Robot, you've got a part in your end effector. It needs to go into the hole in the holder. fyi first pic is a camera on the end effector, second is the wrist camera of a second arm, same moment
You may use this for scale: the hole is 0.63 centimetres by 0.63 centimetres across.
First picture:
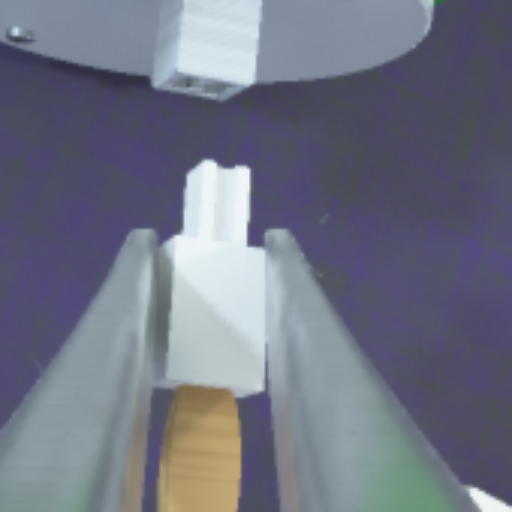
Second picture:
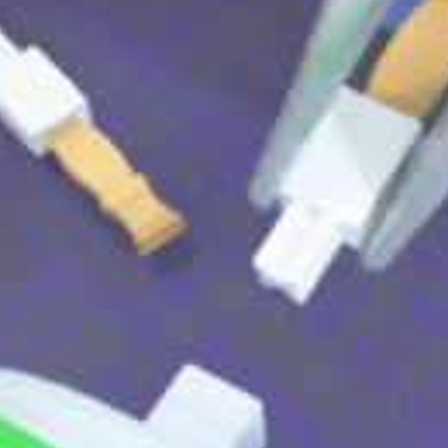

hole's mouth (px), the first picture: [201, 87]
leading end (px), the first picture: [218, 170]
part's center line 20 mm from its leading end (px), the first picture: [207, 347]
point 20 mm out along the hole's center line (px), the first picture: [184, 249]
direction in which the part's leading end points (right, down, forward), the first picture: [0.06, -0.91, 0.40]
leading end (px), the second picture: [278, 283]
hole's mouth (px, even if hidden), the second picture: [228, 401]
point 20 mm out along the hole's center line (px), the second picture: [317, 272]
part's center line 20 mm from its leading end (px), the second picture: [366, 145]
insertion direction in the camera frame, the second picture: [-0.51, 0.73, -0.46]
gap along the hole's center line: 11.9 mm
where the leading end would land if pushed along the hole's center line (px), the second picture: [221, 363]
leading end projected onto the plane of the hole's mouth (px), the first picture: [228, 70]
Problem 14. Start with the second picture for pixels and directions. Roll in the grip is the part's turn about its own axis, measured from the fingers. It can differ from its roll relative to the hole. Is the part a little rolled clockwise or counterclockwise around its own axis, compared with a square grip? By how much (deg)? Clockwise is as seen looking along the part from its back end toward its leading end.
Can't tell exactly from this view: somewhere between 29 degrees clockwise and 4 degrees counterclockwise. I'd look again from closer, or from another side.
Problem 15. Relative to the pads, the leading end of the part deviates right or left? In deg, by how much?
3 degrees left
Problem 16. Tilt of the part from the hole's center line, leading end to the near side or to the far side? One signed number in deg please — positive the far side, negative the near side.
8
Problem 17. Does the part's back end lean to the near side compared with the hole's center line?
yes
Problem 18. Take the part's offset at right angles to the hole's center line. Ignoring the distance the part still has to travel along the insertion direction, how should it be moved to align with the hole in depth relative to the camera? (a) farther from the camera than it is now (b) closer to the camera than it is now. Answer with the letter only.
a
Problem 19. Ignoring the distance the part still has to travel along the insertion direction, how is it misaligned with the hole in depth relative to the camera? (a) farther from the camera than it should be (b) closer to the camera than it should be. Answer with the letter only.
b
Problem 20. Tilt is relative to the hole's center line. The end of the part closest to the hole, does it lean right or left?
It leans right.
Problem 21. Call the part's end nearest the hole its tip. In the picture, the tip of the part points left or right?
right
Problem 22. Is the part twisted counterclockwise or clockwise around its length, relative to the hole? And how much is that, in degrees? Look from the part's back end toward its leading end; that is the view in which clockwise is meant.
Can't tell exactly from this view: probably between 13 degrees clockwise and 20 degrees counterclockwise. A closer look or another angle would help.
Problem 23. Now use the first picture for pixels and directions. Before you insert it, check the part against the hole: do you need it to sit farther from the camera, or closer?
Farther
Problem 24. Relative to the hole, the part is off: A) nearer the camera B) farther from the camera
A
